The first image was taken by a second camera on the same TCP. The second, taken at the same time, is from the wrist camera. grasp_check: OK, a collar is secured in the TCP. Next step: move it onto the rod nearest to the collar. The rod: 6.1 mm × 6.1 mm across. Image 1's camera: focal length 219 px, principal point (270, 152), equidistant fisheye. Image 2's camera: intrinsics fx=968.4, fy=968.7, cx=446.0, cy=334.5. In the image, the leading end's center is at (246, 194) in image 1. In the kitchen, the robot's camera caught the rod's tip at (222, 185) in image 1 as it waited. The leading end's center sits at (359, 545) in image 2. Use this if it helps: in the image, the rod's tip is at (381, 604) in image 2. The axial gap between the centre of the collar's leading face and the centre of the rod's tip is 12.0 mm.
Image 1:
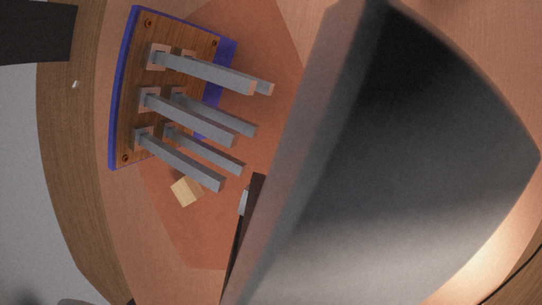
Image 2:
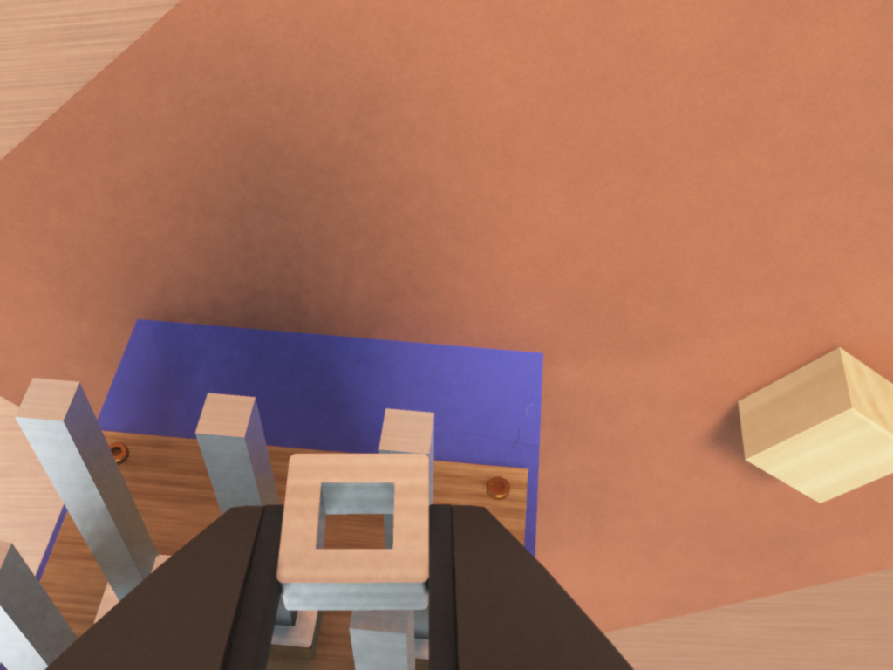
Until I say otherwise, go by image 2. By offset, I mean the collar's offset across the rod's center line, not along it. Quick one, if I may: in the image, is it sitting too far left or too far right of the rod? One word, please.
left
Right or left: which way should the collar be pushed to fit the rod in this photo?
It should be pushed to the right.
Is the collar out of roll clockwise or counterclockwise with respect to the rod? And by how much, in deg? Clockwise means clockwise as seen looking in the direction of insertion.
counterclockwise, 6.1 degrees
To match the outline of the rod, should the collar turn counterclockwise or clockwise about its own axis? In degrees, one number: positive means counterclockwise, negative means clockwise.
-6.1
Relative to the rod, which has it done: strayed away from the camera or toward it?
away
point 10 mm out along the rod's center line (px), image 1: (241, 195)
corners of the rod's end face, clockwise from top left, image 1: (220, 182), (227, 177), (223, 188), (217, 193)
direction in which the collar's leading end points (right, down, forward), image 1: [-0.89, -0.41, 0.20]
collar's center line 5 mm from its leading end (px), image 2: (356, 520)
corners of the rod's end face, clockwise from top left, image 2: (358, 575), (413, 580), (406, 634), (349, 628)
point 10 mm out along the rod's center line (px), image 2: (378, 561)
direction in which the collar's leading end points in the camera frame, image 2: [-0.02, 0.64, 0.77]
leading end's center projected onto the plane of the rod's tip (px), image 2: (365, 598)
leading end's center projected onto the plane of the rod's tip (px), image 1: (223, 181)
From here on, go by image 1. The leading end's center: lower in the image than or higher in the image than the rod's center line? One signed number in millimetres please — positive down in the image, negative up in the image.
-1.8
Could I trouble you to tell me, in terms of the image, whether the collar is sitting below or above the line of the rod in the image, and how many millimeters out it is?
Above, 1.8 mm
